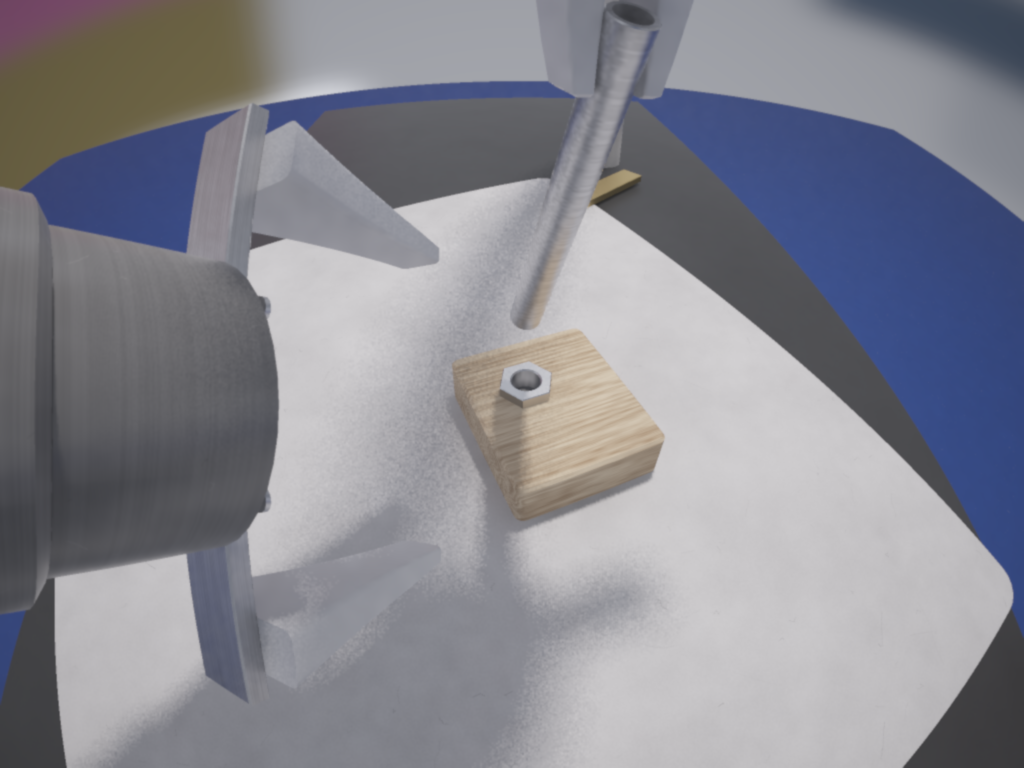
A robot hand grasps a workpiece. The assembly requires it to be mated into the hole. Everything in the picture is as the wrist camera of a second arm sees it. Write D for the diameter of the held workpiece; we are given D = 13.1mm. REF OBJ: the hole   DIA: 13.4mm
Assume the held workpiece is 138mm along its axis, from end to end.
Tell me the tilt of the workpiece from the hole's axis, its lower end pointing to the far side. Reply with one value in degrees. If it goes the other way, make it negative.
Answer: 23
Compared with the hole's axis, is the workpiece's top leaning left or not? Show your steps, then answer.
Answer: Lower end at (525, 316)
50 mm back along its center line: (550, 244)
If it were straight, that would be at (528, 207)
The difference has a component of 22.7 px right
At about 2.87 px/mm, that's 22.7 / 2.87 = 7.9 mm
Its top leans asin(7.9 / 50) = 9° that way, so its lower end points left
Answer: No
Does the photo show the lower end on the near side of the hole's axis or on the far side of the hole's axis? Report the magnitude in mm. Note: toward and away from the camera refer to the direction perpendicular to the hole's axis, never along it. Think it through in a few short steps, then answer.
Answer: Lower end at (525, 316), hole at (526, 379)
Gap along the axis ≈ 33.6 mm
Pushed straight in, it lands at (524, 374)
Its miss has a component of 5.0 px to the far side
Scale that way ≈ 1.51 px/mm
Offset = 5.0 / 1.51 = 3.3 mm
Answer: 3.3 mm to the far side
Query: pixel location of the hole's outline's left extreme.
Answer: (511, 379)
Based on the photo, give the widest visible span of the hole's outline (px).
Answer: 29
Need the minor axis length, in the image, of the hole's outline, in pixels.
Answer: 20
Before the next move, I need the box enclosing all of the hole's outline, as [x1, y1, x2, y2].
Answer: [511, 369, 540, 390]
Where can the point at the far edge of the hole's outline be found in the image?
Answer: (526, 369)
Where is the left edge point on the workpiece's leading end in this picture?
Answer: (510, 314)
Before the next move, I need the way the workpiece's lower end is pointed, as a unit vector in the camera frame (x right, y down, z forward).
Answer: [-0.15, 0.37, 0.92]
